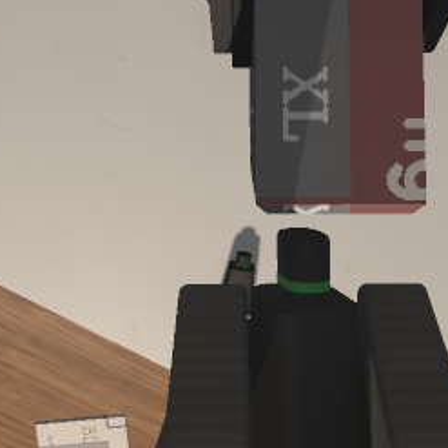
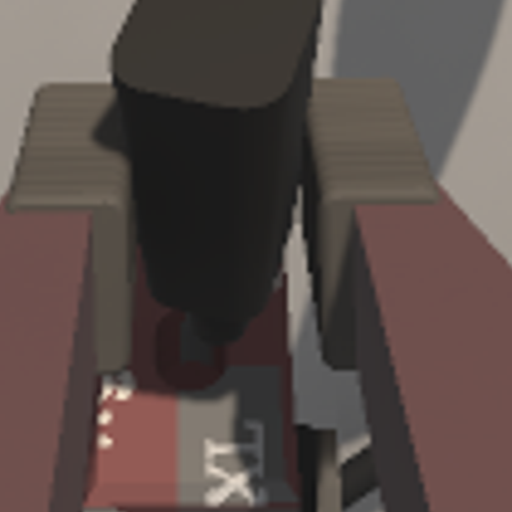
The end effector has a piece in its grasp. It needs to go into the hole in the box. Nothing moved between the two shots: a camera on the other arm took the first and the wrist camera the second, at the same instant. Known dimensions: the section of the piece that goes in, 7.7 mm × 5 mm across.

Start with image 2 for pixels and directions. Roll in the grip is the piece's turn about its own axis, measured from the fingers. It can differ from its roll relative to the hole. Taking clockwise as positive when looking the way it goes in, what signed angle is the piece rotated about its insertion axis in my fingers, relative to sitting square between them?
17°
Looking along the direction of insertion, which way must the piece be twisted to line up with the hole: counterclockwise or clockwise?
counterclockwise
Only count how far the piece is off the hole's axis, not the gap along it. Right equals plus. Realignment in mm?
-3 mm
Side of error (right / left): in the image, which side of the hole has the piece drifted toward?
Right
